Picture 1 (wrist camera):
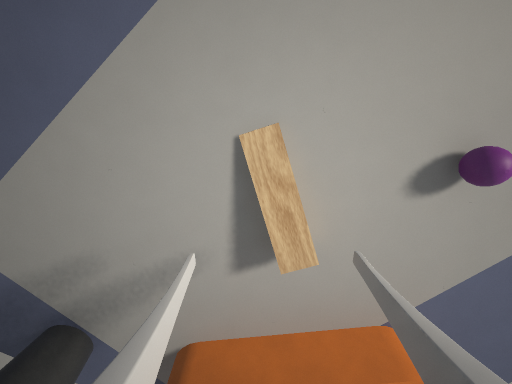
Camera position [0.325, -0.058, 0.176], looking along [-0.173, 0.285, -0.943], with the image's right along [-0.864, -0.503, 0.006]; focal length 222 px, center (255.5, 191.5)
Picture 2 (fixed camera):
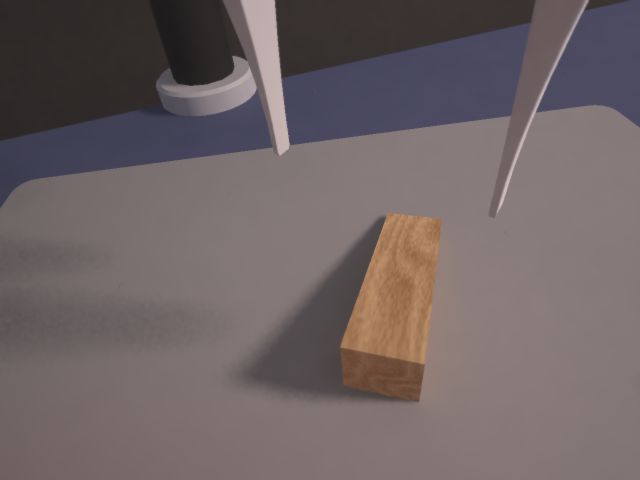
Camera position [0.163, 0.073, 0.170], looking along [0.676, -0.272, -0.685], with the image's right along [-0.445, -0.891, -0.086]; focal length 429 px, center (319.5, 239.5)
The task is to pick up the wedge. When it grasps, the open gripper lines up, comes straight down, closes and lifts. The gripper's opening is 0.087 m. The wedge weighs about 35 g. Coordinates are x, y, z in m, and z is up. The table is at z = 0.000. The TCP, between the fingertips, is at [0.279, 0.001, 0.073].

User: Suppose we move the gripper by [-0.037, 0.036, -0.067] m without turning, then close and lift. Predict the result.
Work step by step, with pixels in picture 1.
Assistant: Open fingertips: [233, 259] and [329, 257]
Their height above the table: 0.006 m
Way in: clear.
The fingers overlap it by 0.023 m from their tips.
They meet a corner or a slope.
That's too steep for friction to hold.
Answer: It slips out as the fingers close.

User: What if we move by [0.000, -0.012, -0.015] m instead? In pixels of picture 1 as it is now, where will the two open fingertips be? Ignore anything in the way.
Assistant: [209, 228] and [355, 226]

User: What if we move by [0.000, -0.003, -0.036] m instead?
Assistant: [210, 222] and [334, 221]
